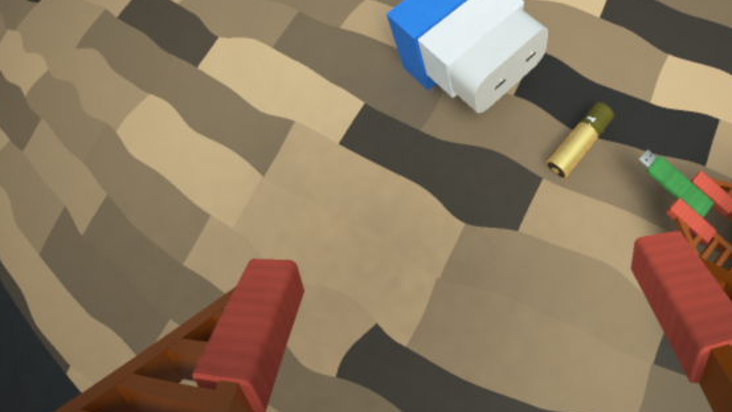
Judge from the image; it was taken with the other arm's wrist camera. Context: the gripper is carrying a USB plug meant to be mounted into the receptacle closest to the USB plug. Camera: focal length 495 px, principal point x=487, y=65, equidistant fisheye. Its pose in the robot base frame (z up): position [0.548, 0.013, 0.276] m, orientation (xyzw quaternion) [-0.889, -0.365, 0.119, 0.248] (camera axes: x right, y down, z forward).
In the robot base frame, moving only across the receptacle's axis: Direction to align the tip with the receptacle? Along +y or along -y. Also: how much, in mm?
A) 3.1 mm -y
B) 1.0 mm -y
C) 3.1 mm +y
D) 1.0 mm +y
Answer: C
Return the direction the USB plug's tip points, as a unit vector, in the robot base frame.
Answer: [-1.00, 0.02, 0.02]
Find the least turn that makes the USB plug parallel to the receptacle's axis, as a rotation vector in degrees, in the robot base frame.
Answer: [0, -1, 1]
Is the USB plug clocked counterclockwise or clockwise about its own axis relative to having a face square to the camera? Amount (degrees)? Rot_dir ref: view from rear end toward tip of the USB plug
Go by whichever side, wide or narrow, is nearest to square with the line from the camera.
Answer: Unclear from this view: probably between 43.0 deg clockwise and 3.0 deg clockwise. I'd look again from closer, or from another side.
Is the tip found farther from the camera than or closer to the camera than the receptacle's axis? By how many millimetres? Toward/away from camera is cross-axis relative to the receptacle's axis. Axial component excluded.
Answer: Can't tell exactly from this view: somewhere between 7.0 mm closer and 3.0 mm farther. A closer look or another angle would help.
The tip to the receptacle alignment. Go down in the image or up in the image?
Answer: up
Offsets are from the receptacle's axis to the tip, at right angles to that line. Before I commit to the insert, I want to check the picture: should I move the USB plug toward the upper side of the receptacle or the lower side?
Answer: Move it toward the upper side in the picture.
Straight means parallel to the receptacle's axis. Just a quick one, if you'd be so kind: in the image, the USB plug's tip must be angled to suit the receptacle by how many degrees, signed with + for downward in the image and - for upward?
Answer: +1.6°
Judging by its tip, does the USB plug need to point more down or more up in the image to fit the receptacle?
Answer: down
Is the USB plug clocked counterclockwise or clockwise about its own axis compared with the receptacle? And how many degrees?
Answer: Unclear from this view: probably between 36.0 deg clockwise and 4.0 deg counterclockwise. I'd look again from closer, or from another side.
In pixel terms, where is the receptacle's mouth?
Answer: x=530, y=56
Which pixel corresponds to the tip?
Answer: x=642, y=154
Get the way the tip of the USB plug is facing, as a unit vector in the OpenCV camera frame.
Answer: [-0.69, -0.61, 0.38]
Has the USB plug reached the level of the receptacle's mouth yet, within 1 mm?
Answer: no
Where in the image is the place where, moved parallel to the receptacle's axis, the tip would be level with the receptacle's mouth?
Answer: x=527, y=60
